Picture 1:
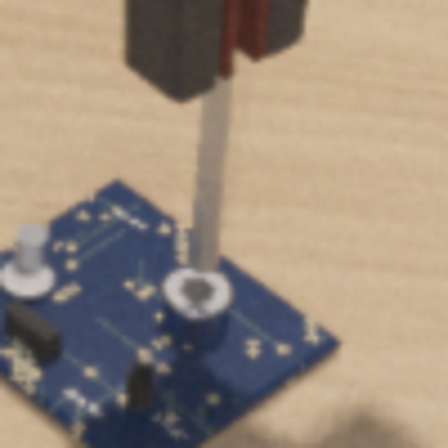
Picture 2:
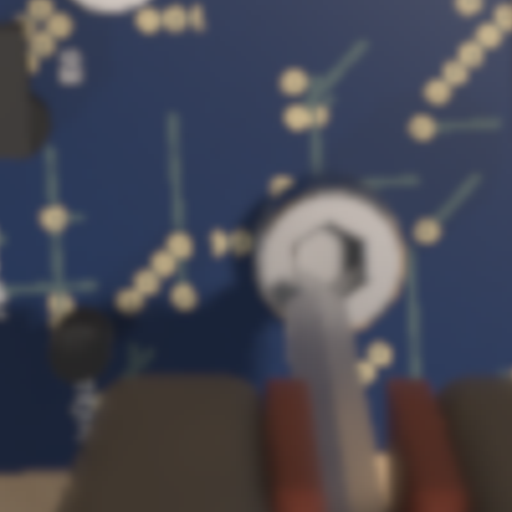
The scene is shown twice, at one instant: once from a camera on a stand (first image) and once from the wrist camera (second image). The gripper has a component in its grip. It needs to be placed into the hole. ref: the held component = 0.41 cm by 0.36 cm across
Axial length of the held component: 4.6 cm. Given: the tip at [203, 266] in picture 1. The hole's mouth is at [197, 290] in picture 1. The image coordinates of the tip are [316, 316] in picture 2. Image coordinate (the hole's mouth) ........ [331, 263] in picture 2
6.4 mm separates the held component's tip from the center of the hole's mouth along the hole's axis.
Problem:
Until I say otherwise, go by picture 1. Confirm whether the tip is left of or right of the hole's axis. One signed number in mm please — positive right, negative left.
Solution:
+0.5

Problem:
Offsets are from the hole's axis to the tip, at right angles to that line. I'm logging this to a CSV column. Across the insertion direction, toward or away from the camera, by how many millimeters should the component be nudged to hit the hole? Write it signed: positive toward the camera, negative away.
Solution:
-2.1

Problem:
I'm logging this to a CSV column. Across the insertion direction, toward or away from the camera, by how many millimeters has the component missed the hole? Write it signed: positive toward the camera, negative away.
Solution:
2.1

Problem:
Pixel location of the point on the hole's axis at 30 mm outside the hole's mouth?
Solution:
[211, 123]

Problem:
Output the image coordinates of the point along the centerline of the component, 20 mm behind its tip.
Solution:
[212, 154]

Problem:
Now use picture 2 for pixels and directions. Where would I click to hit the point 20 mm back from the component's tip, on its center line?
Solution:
[330, 413]

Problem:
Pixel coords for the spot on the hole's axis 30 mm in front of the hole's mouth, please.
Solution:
[358, 399]

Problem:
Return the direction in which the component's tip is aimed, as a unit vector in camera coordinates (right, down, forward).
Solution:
[0.01, -0.14, 0.99]

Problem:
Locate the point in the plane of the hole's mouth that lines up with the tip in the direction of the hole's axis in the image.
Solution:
[312, 290]

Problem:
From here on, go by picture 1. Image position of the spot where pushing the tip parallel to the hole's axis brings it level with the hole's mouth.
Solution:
[200, 301]
